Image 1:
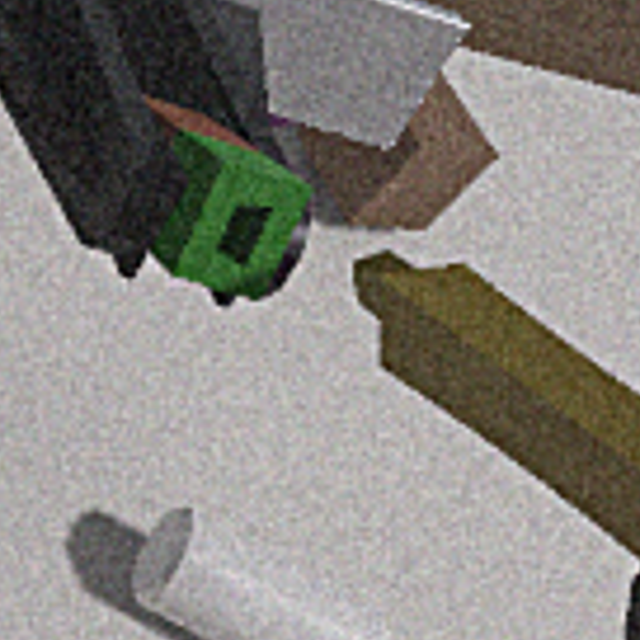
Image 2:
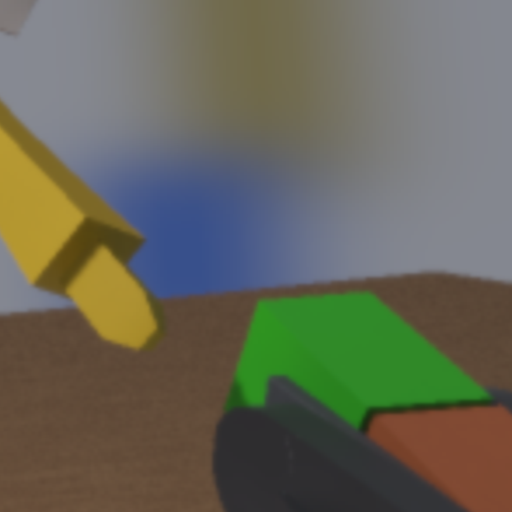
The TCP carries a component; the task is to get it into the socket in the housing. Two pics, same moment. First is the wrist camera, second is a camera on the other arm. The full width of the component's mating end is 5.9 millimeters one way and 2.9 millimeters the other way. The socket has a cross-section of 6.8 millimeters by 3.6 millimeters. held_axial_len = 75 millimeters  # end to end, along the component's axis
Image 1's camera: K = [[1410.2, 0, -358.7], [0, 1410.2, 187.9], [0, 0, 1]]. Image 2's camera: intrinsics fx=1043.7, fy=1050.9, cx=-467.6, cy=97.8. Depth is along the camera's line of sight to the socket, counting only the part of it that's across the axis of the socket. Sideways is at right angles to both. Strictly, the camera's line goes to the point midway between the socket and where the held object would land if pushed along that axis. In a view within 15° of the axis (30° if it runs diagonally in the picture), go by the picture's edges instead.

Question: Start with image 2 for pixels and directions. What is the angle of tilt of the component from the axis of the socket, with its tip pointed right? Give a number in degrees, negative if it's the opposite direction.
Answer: 0
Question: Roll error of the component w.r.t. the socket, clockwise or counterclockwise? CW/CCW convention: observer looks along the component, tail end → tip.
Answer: counterclockwise
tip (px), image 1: [359, 269]
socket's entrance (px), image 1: [242, 232]
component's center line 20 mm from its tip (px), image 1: [475, 354]
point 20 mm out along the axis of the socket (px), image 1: [337, 310]
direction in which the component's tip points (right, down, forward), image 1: [0.00, -0.30, 0.95]
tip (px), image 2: [153, 340]
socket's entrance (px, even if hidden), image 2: [294, 353]
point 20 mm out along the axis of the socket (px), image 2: [163, 220]
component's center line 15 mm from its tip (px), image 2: [70, 240]
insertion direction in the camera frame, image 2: [0.04, 0.47, -0.88]
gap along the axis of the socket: 2.4 mm
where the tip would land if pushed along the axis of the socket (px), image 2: [169, 359]
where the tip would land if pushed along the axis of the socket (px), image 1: [347, 261]
